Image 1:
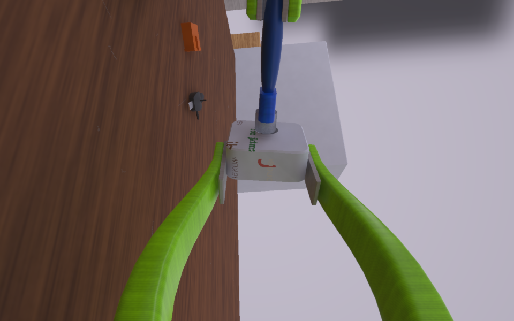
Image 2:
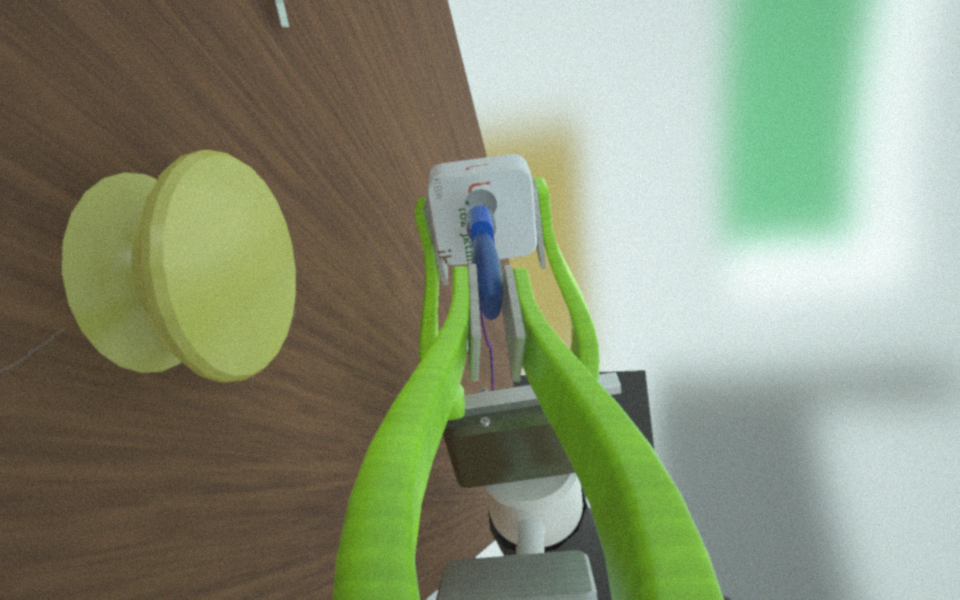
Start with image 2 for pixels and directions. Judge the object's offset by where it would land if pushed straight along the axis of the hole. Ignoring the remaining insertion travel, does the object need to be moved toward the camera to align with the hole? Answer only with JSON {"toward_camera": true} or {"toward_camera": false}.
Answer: {"toward_camera": true}
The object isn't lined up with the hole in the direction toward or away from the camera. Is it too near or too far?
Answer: Too far
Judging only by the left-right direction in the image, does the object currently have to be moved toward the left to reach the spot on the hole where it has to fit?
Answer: No
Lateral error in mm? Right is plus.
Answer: -0.7 mm
